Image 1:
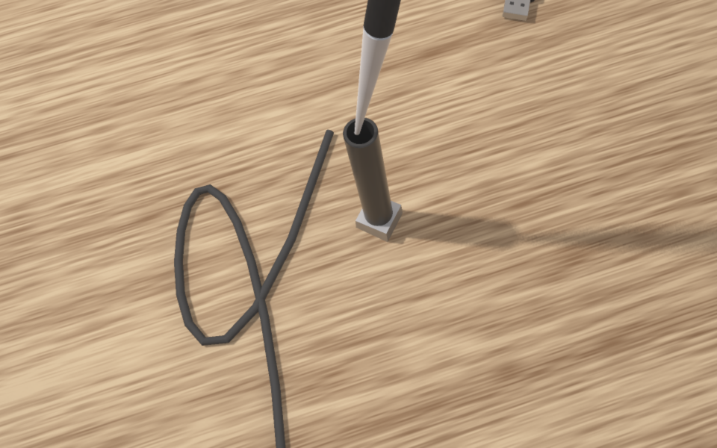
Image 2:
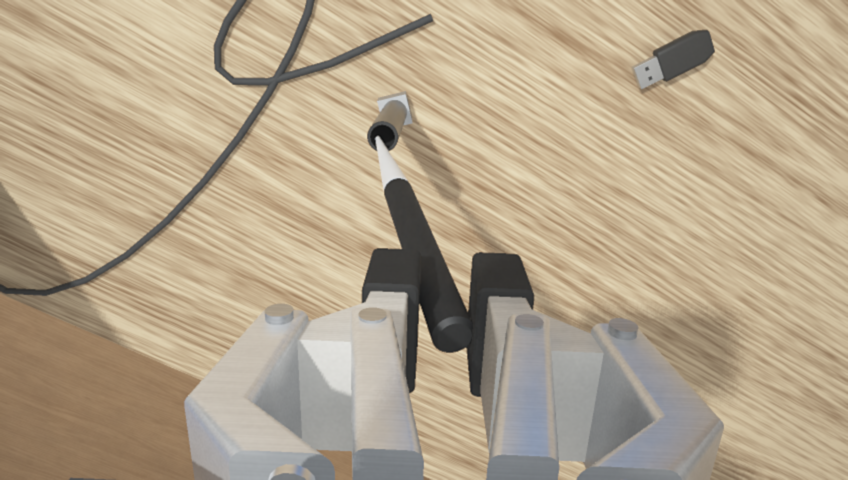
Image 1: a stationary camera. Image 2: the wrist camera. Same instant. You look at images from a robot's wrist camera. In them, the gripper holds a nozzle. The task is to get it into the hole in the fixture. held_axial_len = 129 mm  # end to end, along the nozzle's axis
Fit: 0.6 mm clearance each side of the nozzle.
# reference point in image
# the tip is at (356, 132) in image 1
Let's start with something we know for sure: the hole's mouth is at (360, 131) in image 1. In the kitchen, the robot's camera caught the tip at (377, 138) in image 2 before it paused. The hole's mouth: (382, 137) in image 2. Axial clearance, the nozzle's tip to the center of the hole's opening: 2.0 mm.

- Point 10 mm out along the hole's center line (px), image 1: (357, 117)
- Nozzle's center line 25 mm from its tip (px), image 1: (366, 88)
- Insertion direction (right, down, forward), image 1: [0.12, 0.39, 0.91]
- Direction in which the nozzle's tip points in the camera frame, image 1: [-0.11, 0.47, 0.88]
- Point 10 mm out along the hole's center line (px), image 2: (380, 142)
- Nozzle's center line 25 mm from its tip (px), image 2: (386, 160)
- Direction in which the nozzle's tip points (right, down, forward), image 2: [-0.19, -0.46, 0.87]
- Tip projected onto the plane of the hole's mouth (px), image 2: (378, 137)
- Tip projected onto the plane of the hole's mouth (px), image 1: (357, 135)
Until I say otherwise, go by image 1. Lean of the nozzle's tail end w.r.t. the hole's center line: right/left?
Right
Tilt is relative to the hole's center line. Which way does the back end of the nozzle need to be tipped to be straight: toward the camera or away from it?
The back end needs to be tipped toward the camera.
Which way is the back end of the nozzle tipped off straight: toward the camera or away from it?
The back end is tipped away from the camera.
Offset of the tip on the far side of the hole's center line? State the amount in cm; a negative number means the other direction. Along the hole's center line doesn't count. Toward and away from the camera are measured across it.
-0.13
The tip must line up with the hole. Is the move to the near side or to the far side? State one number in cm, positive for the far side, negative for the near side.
+0.13
